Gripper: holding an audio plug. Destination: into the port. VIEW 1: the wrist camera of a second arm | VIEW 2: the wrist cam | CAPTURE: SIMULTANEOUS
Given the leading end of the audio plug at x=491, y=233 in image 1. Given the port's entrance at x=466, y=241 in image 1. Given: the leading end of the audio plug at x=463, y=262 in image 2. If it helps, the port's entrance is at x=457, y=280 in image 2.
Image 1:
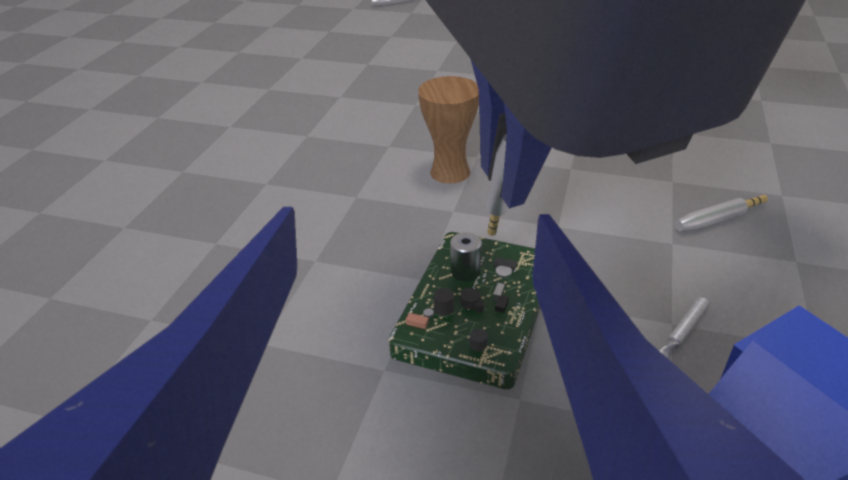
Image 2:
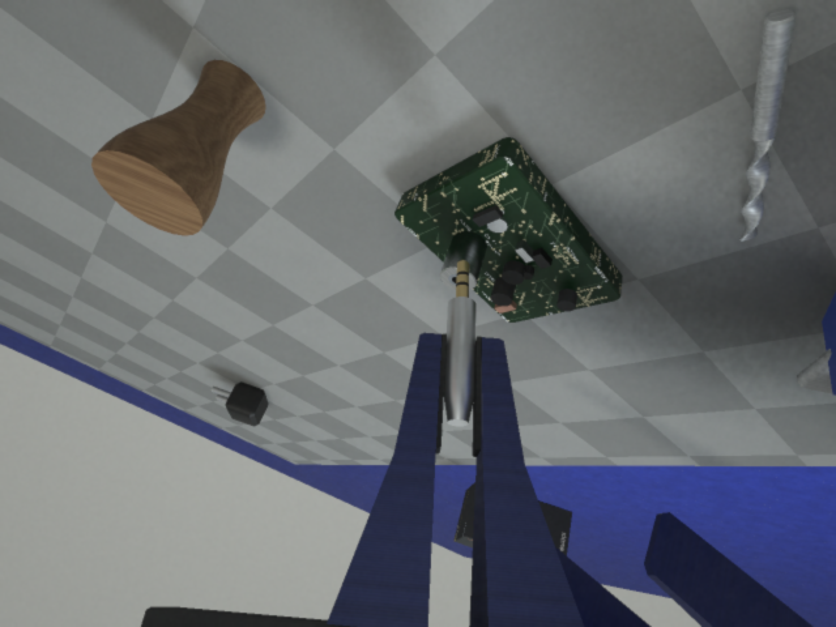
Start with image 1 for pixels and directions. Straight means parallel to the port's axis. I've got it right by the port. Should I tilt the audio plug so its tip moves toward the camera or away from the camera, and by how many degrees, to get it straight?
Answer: Tip toward the camera, 11°
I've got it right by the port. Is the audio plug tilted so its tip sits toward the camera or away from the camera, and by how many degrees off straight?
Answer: Tip away from the camera, 11°
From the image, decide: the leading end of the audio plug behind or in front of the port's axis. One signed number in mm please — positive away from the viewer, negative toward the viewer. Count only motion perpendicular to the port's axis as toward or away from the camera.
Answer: 4.0
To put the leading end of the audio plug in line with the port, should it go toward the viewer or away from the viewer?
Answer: Toward
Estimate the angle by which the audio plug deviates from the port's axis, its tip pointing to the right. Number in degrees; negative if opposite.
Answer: -6
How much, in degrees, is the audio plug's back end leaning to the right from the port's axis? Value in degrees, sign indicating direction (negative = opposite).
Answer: 6
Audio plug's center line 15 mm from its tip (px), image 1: x=497, y=206
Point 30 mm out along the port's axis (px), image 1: x=466, y=173
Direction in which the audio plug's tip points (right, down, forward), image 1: [-0.05, 0.63, 0.77]
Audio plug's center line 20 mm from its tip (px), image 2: x=461, y=323
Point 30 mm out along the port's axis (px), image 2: x=430, y=366
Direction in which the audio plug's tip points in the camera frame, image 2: [0.07, -0.85, 0.52]
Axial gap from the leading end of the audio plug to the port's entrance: 0.8 mm
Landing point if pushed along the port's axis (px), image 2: x=464, y=260
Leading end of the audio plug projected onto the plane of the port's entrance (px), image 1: x=491, y=234
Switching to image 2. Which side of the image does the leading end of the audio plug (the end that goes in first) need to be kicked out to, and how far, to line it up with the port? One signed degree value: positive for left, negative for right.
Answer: -13°
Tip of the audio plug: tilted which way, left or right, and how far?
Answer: 13° to the left
